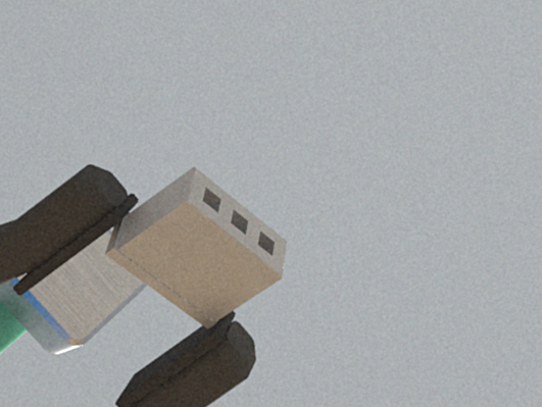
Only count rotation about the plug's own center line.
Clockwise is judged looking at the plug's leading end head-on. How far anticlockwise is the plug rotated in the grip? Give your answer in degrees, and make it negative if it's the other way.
19
